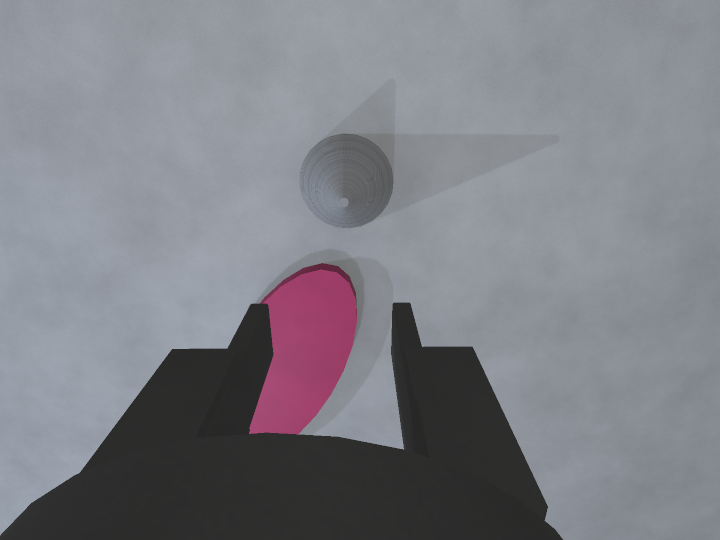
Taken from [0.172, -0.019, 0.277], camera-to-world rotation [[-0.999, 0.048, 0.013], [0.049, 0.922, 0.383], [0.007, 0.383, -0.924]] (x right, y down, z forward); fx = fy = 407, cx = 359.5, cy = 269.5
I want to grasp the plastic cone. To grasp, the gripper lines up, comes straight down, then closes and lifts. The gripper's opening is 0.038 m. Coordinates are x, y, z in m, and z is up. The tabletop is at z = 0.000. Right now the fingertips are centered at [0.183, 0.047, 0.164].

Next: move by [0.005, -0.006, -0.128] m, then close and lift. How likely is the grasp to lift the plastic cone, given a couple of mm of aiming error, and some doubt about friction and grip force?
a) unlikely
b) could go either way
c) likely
b

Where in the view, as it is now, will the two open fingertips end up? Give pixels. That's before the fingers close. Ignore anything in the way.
[303, 210] and [366, 210]

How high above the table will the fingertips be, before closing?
0.037 m

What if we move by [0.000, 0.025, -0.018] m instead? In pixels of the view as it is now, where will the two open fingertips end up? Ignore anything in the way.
[289, 361] and [389, 360]

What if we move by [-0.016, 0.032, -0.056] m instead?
[338, 325] and [418, 324]

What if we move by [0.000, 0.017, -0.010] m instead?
[283, 355] and [390, 354]

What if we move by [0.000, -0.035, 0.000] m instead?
[255, 223] and [388, 222]
